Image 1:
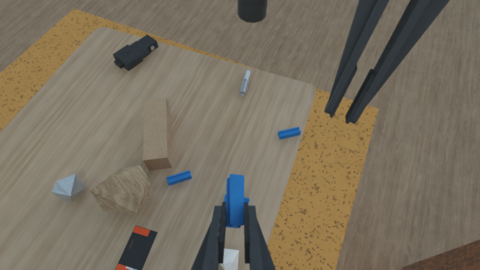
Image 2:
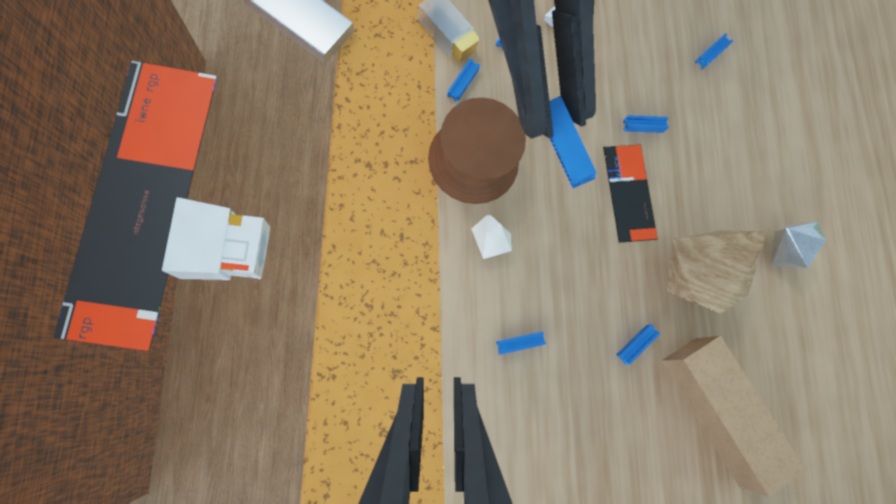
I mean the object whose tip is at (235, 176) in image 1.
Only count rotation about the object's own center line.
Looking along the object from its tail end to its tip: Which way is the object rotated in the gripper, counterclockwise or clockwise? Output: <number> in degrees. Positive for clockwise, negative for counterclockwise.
19

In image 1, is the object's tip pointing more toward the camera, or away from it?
away
